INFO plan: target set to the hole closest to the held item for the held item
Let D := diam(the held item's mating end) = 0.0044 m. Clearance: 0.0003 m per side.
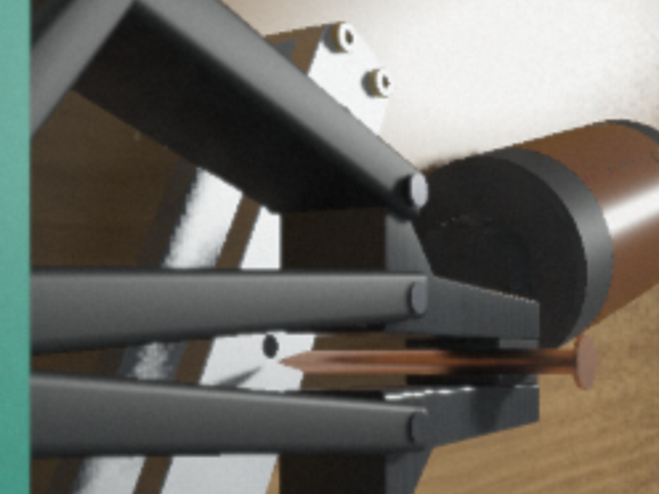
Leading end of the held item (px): [278, 361]
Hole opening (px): [270, 346]
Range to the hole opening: 22.9 cm
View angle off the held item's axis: 54°
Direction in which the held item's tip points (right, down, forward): [-0.91, 0.00, 0.41]
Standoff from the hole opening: 1.6 mm
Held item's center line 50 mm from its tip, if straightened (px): [496, 358]
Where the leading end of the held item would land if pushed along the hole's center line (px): [271, 362]
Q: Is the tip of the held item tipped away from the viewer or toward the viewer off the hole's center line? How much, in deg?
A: Toward, 5°
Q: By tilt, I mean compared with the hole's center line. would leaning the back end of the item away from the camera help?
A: no
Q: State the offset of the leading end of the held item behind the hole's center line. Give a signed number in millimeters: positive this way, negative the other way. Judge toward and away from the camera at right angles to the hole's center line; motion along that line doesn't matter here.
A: 0.4
